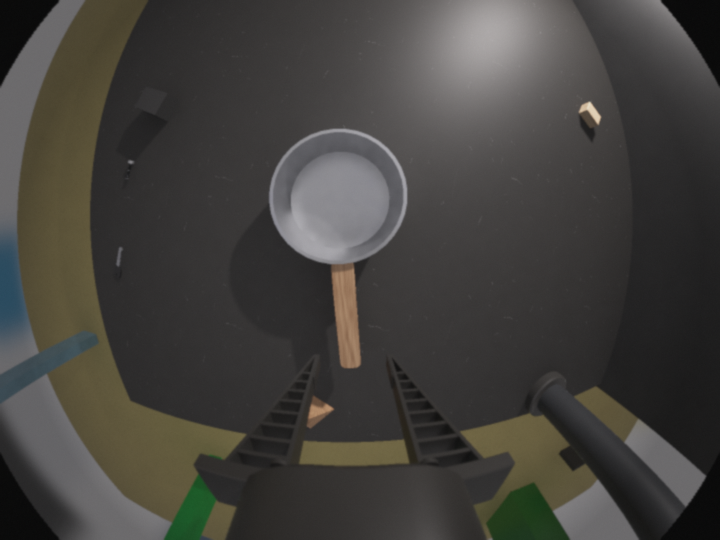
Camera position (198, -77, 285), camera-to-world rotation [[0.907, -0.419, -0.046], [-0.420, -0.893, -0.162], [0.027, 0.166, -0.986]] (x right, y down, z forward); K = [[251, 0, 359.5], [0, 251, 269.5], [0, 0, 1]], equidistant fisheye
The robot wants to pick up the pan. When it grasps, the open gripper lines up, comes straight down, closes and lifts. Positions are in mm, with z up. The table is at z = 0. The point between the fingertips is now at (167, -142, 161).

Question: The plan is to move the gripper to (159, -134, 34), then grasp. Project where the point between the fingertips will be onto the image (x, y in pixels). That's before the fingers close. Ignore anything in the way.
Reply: (342, 295)

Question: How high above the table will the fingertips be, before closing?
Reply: 34 mm

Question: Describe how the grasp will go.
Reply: It swings in the fingers, since they grip too far from its center of mass.
